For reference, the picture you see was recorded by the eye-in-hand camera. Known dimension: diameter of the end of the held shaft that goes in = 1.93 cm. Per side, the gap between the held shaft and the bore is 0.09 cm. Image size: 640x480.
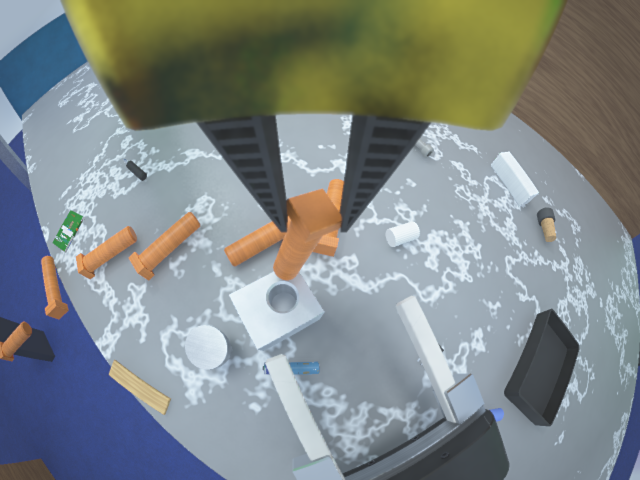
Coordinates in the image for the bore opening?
x=282, y=297

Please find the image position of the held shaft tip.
x=285, y=269

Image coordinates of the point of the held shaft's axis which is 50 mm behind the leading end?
x=302, y=236

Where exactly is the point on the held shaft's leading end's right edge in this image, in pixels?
x=295, y=268

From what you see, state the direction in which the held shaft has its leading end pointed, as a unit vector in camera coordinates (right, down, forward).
[-0.29, 0.49, 0.82]

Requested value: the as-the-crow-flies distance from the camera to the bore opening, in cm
18.8 cm

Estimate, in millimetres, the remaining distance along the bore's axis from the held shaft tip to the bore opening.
Unclear when looking along the axis: probably 0 to 7 mm. A look from the side would settle it.

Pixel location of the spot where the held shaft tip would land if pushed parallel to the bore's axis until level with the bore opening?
x=285, y=269

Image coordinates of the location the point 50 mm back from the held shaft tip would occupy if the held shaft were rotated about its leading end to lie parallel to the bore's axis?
x=283, y=239

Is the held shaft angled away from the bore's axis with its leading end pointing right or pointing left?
left

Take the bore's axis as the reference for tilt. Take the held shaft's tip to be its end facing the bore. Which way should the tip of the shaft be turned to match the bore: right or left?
Right

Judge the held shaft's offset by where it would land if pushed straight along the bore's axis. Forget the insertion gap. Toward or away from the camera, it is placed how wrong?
Too far away from the camera

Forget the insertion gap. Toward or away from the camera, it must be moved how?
Toward the camera

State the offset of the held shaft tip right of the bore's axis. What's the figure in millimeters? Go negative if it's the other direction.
5

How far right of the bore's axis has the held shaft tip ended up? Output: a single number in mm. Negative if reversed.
5

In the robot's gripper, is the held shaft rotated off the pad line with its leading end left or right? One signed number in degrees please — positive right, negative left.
-16.9
